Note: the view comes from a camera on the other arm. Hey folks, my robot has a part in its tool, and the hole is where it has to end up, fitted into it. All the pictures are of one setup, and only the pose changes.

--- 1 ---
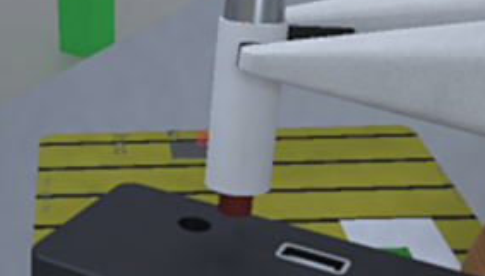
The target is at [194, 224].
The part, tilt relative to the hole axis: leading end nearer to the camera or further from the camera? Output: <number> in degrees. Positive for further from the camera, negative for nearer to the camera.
-6
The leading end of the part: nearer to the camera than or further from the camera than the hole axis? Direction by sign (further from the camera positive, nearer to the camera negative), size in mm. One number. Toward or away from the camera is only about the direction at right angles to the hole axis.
-2.5
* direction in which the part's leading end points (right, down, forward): [-0.03, 0.95, 0.31]

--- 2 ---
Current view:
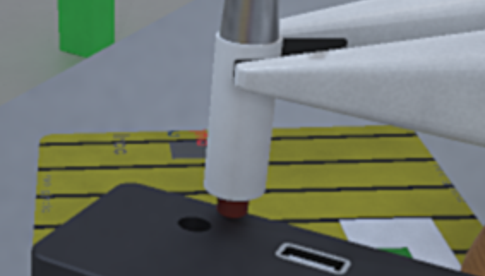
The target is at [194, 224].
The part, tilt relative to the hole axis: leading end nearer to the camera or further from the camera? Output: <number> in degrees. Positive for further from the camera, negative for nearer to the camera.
2
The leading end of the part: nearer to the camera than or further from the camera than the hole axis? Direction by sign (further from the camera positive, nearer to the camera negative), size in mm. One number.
9.2
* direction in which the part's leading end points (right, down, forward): [0.00, 0.90, 0.43]

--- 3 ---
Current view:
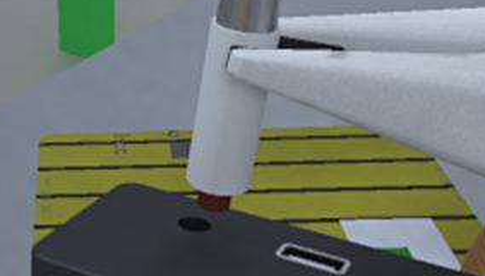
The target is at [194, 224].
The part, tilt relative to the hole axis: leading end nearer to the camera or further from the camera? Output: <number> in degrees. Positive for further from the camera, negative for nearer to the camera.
2
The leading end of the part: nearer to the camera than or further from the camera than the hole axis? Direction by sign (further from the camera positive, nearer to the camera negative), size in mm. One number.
0.8
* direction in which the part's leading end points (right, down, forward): [-0.08, 0.89, 0.45]

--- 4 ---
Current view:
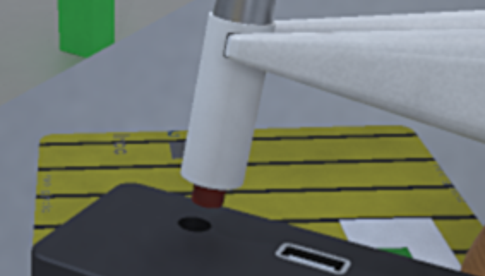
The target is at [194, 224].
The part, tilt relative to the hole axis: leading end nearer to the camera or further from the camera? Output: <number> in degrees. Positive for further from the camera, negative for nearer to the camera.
-3
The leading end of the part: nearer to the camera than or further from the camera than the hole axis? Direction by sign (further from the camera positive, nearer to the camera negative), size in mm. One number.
2.0
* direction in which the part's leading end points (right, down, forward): [-0.11, 0.92, 0.37]

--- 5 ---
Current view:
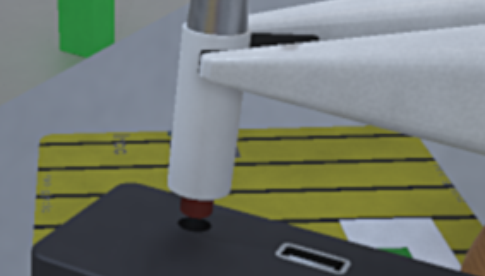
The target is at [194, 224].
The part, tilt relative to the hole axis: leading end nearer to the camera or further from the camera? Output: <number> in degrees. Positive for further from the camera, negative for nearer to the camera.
0
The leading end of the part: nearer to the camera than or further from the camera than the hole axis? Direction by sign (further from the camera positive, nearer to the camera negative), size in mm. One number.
0.0
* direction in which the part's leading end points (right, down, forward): [-0.04, 0.91, 0.41]

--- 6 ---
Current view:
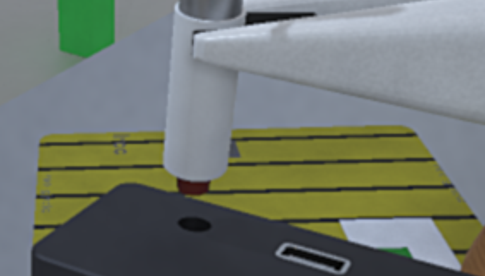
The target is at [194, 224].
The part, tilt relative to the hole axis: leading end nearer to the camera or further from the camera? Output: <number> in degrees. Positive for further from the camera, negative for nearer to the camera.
8
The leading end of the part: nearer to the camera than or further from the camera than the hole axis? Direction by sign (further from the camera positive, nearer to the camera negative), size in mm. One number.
0.2
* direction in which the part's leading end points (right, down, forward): [0.00, 0.85, 0.53]

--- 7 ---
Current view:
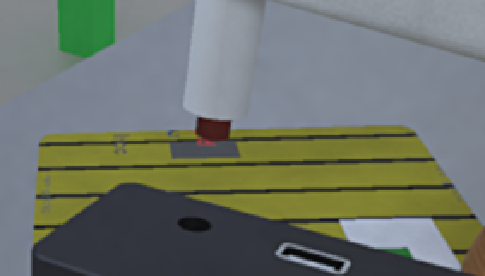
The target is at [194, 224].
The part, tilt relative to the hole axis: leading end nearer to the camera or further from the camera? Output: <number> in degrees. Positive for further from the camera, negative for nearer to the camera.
0
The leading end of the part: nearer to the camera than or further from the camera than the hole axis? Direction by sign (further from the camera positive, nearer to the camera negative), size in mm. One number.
0.6
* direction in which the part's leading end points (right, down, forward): [-0.06, 0.91, 0.41]

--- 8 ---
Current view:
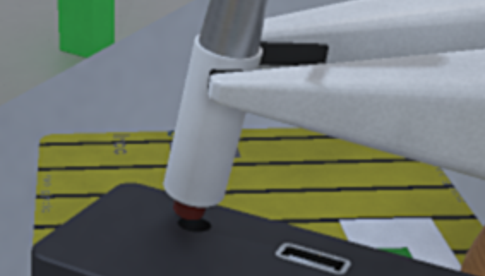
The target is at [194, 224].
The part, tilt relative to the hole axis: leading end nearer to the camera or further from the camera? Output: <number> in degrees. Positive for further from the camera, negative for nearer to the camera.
8
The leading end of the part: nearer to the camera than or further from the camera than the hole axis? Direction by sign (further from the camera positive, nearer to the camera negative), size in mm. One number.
5.1
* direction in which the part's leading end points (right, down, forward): [-0.11, 0.83, 0.54]
